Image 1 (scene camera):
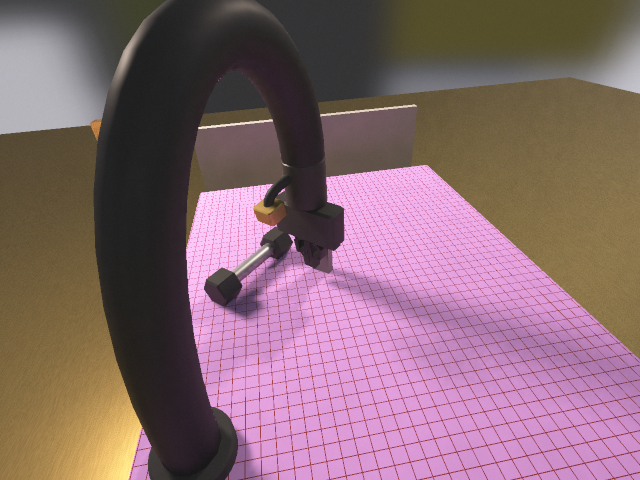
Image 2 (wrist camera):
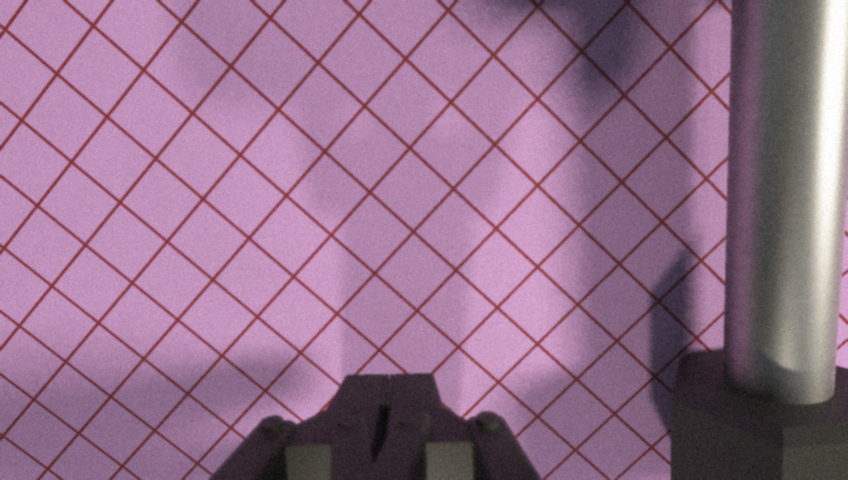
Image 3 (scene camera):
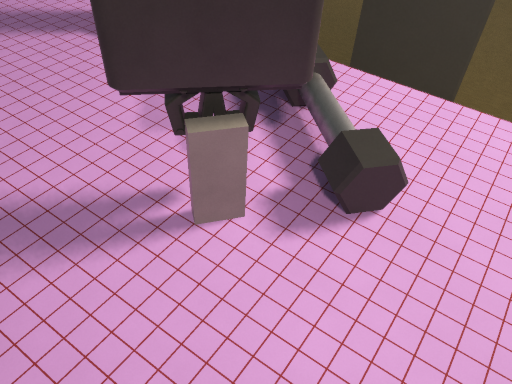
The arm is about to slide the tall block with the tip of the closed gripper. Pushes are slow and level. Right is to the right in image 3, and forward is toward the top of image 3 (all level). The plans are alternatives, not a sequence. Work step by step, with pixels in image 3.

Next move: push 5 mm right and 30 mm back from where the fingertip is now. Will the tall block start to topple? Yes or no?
Center of mass: (217, 172)
Path: (213, 154) to (217, 184)
The push is 30 mm up, and the edge of the base is 7 mm past the center of mass.
Tipping takes table friction over about 0.2, and most tables have more.
Answer: Yes

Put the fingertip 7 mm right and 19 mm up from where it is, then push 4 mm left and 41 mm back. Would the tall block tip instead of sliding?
Center of mass: (217, 172)
Path: (223, 132) to (213, 173)
The push is 48 mm up, and the edge of the base is 8 mm past the center of mass.
Tipping takes table friction over about 0.2, and most tables have more.
Answer: Yes.
